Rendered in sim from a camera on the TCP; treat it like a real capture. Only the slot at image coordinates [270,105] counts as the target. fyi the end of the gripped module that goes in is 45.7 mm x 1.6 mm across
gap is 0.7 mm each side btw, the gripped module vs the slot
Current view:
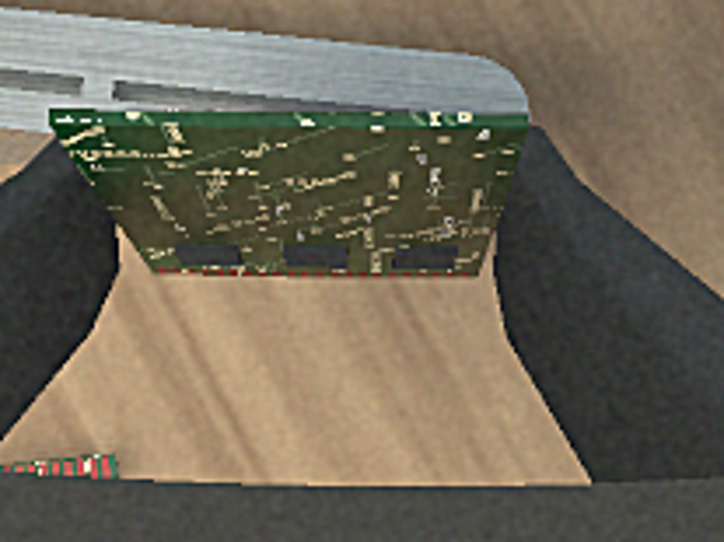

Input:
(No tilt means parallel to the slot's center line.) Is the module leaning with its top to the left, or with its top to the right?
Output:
Top to the left

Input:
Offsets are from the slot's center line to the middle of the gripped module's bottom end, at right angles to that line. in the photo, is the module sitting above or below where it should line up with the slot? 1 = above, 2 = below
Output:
2

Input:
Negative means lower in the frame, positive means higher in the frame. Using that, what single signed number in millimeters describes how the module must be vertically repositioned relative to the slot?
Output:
+25.4 mm

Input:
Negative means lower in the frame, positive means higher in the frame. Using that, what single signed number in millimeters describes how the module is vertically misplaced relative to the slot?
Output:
-25.4 mm

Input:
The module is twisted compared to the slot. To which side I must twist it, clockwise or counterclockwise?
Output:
Clockwise

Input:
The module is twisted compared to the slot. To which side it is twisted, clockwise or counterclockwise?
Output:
Counterclockwise

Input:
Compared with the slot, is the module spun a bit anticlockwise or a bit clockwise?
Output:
anticlockwise

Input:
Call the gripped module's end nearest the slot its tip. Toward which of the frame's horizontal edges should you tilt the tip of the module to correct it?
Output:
Toward the top edge

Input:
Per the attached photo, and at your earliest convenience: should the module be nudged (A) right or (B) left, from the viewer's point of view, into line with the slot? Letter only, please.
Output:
B
